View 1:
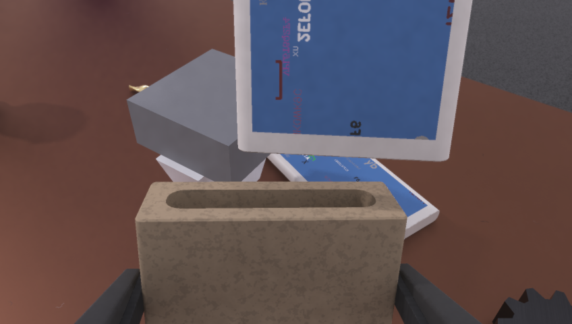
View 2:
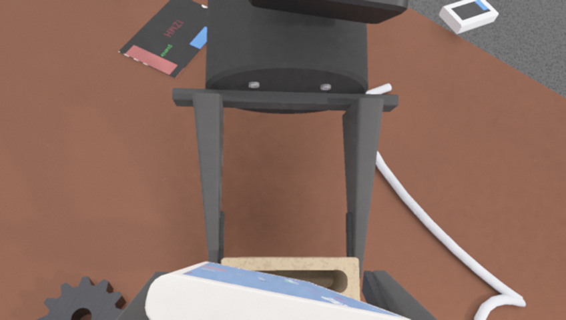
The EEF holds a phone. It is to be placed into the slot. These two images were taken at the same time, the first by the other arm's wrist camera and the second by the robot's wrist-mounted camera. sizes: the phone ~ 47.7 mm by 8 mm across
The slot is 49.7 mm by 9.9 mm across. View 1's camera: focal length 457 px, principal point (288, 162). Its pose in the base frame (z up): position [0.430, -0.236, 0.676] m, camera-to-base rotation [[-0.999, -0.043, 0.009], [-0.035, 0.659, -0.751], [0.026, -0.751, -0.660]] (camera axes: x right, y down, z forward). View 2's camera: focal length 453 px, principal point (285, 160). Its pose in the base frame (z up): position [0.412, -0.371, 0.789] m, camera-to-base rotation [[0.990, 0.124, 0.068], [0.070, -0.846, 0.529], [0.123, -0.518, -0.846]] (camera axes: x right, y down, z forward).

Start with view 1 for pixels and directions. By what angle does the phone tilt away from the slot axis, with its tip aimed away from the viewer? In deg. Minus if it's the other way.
0

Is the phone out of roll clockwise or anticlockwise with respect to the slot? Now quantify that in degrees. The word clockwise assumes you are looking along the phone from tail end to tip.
Clockwise, 11°

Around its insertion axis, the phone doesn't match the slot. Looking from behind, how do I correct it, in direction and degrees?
Counter-clockwise by 11°

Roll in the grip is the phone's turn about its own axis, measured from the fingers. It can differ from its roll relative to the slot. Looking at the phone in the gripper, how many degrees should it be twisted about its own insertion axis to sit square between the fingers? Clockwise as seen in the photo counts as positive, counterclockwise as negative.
-11°

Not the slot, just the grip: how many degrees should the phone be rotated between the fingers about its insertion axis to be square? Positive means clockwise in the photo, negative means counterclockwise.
-11°

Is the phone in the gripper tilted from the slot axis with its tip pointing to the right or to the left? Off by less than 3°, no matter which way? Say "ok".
ok

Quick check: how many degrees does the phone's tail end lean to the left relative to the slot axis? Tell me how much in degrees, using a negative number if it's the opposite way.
1

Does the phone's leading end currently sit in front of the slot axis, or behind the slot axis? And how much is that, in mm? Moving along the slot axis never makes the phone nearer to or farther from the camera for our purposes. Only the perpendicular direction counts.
Behind, 1.4 mm

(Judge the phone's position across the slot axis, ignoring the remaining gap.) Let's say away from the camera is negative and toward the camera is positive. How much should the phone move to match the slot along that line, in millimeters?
+1.4 mm

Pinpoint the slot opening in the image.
(272, 198)

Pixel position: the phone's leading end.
(340, 151)

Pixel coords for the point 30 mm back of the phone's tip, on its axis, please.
(348, 14)

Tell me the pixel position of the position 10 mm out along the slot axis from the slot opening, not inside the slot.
(273, 159)

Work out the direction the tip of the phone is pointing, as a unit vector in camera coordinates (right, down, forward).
[-0.01, 0.93, 0.37]

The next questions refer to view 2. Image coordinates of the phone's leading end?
(256, 281)

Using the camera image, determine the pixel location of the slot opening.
(291, 281)

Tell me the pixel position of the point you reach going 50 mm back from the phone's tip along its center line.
(265, 292)

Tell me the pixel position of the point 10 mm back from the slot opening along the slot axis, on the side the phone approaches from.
(293, 283)

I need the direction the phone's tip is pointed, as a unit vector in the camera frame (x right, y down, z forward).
[-0.12, 0.20, 0.97]

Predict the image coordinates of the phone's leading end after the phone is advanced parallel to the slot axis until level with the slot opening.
(255, 280)

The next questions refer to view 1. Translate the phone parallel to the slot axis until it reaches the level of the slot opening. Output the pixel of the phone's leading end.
(336, 199)

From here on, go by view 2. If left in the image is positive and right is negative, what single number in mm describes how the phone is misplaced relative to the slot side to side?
+15.4 mm

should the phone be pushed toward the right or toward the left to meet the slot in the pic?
toward the right
